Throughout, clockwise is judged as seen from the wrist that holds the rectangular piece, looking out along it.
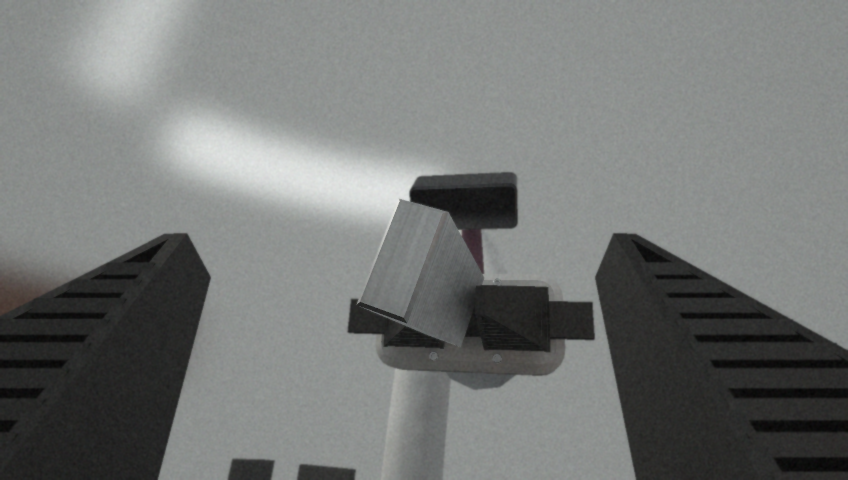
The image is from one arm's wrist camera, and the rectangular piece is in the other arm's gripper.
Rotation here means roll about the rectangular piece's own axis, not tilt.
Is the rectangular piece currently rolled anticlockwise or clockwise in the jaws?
anticlockwise
